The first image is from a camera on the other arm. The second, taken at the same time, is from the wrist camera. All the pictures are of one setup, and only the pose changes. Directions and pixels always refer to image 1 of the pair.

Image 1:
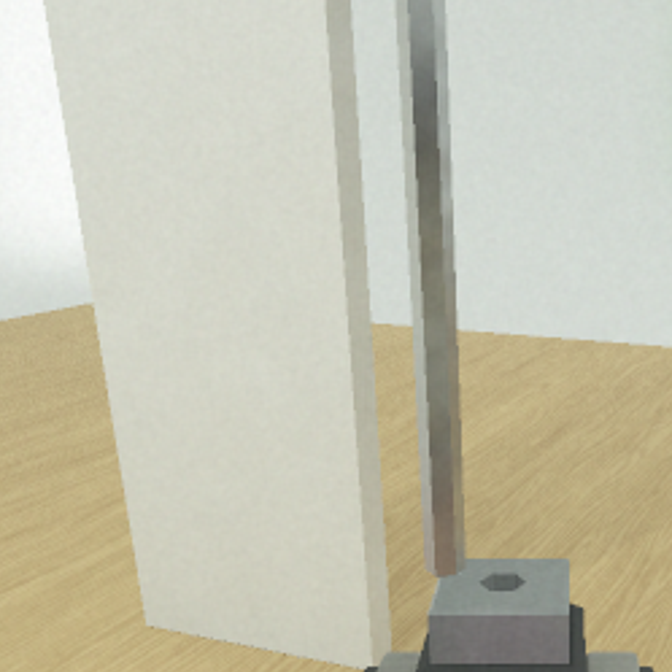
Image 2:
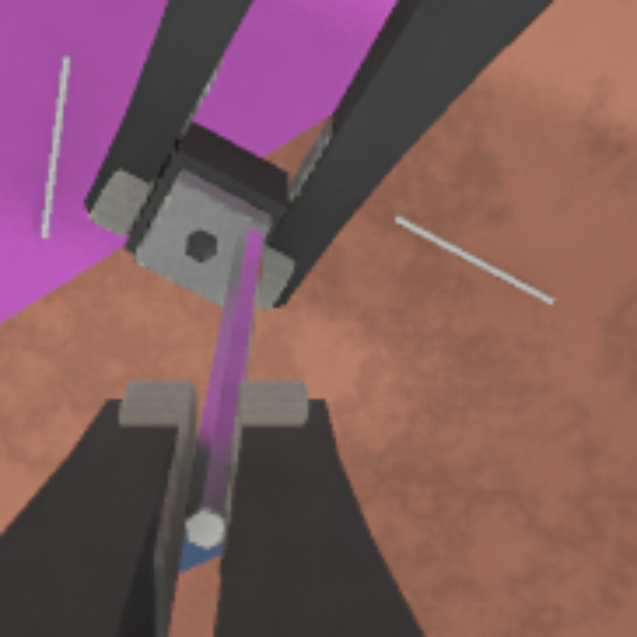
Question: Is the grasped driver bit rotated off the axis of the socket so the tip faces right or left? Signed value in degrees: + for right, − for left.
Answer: 0

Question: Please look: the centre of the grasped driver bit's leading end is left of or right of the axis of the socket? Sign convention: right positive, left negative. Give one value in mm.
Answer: -5.1

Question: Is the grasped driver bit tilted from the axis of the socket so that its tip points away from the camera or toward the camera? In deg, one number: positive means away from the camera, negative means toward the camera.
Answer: -1

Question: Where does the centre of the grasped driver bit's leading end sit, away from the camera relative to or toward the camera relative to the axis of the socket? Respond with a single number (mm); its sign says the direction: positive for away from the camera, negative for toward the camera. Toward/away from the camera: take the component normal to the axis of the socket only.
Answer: -4.0

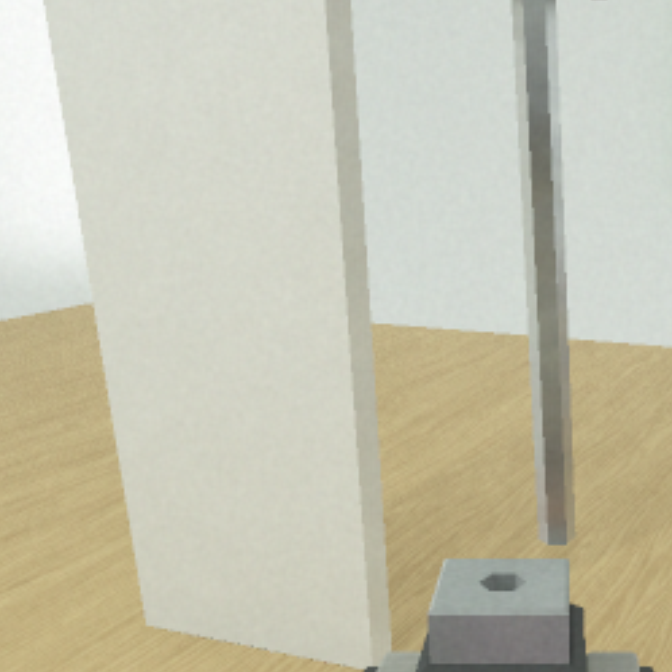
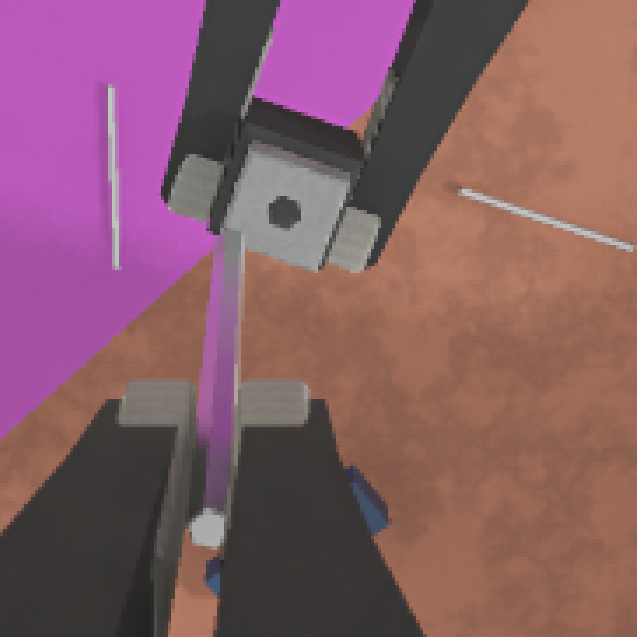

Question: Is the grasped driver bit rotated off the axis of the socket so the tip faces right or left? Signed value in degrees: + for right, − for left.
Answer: 2

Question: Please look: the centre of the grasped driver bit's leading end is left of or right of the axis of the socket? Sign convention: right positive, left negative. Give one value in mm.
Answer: 5.3

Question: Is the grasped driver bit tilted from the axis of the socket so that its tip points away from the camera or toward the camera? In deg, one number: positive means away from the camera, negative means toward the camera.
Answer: -1

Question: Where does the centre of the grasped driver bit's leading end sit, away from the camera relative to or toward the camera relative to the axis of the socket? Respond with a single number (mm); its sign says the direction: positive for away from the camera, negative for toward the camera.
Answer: 4.5

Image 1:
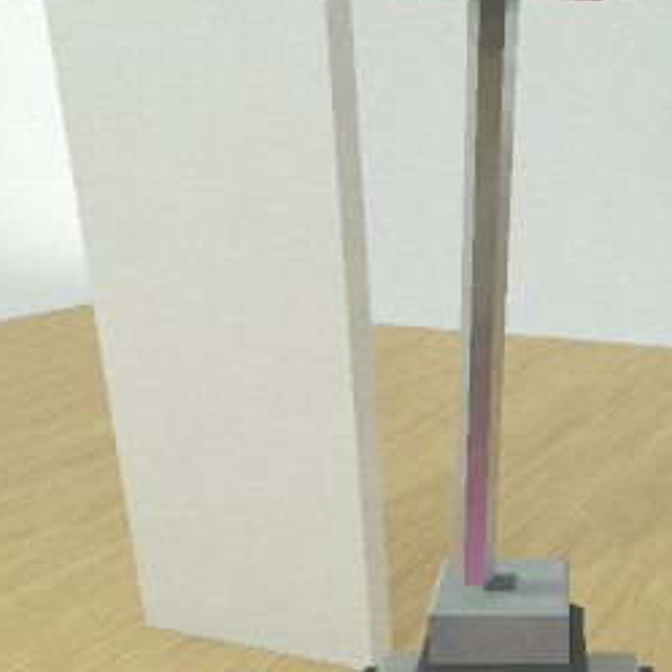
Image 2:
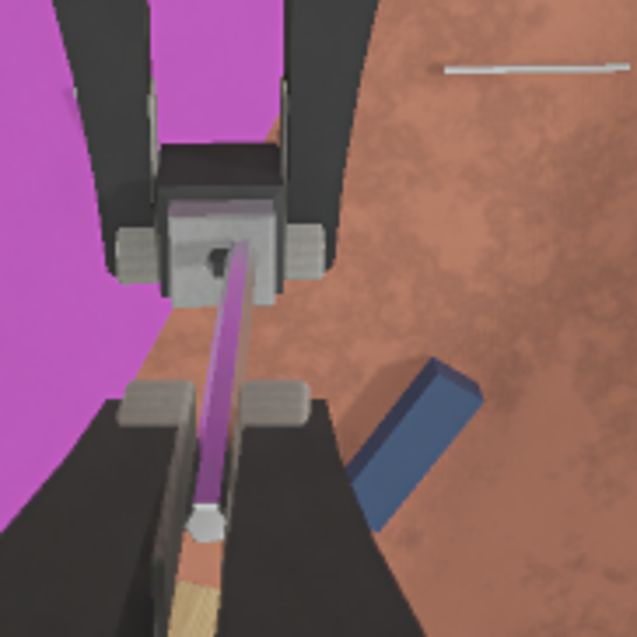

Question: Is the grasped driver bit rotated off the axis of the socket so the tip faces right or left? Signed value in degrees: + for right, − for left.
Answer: -4

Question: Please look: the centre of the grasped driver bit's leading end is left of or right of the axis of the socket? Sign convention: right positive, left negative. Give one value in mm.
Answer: -2.6

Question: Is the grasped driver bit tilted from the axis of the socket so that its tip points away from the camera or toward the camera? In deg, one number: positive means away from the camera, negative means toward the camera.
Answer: 5

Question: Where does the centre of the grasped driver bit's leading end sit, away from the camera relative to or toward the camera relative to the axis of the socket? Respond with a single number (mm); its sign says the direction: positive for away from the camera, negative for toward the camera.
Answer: -1.7
